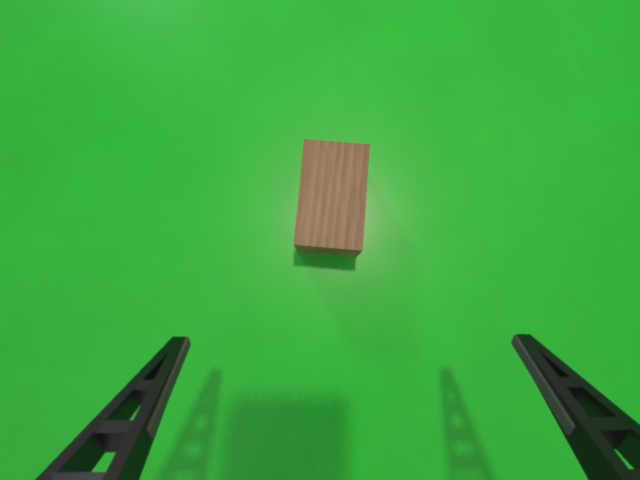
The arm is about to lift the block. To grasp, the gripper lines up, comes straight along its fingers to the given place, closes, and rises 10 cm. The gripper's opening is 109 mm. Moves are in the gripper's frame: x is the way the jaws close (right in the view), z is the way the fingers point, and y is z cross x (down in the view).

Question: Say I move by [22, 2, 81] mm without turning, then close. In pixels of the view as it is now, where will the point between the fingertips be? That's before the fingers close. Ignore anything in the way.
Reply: [380, 228]

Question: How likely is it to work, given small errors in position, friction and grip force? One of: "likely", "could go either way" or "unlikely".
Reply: could go either way
